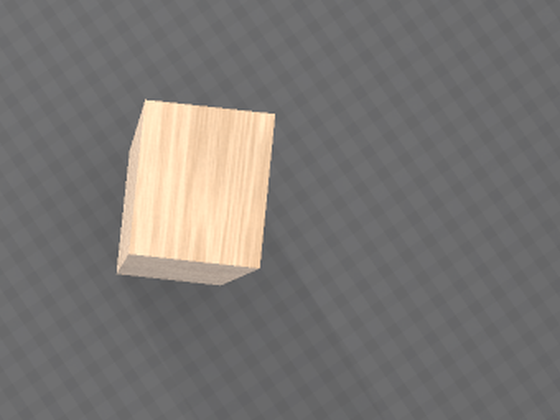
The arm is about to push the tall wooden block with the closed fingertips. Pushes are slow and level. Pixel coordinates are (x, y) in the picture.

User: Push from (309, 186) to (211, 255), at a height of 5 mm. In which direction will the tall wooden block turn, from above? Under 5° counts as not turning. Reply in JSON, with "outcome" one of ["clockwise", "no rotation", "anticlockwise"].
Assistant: {"outcome": "clockwise"}
